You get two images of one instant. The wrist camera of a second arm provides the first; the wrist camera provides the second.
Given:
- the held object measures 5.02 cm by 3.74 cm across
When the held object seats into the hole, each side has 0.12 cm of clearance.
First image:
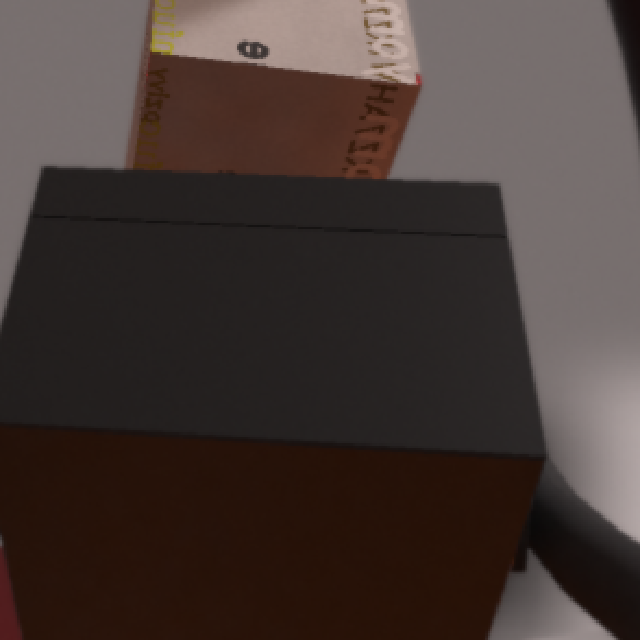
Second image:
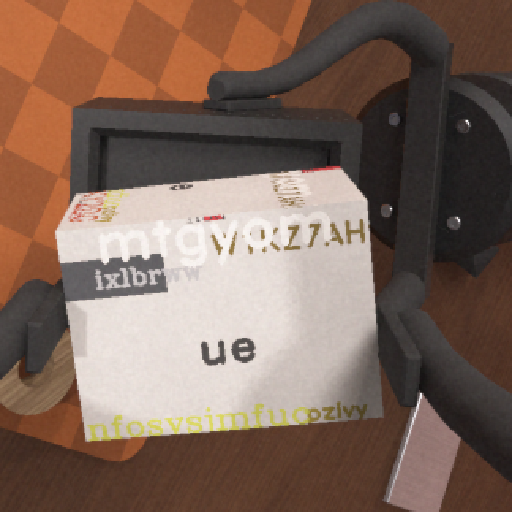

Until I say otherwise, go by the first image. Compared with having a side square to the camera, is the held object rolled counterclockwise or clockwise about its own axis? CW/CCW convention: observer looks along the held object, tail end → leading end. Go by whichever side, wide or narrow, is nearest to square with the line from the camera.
counterclockwise

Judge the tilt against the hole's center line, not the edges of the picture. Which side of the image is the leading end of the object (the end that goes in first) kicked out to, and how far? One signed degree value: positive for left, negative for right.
-3°

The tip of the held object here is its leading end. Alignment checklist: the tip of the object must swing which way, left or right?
left

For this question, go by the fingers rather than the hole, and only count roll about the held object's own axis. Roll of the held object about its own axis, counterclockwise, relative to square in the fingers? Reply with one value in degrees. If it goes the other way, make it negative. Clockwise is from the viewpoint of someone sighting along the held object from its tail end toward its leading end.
9

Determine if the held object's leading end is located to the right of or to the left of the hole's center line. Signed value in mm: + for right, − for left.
-1.9

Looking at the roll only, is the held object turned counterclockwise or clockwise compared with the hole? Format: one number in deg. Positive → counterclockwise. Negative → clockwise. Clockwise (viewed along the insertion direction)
9

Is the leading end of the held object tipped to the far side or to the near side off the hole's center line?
far side

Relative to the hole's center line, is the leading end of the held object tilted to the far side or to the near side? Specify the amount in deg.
far side, 3 degrees

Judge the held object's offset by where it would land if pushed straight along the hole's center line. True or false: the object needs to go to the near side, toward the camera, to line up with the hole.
False
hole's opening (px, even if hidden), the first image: (257, 362)
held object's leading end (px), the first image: (252, 200)
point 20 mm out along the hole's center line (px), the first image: (262, 259)
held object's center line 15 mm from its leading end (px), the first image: (250, 135)
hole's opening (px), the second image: (208, 229)
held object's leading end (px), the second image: (216, 274)
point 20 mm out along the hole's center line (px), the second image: (205, 251)
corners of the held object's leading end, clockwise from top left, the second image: (76, 194), (339, 166), (354, 352), (101, 374)
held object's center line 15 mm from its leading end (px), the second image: (218, 302)
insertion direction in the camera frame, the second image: [0.12, -0.13, 0.98]
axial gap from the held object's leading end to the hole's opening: 30.1 mm
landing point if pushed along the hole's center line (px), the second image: (219, 238)
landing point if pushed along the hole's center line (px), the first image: (244, 348)
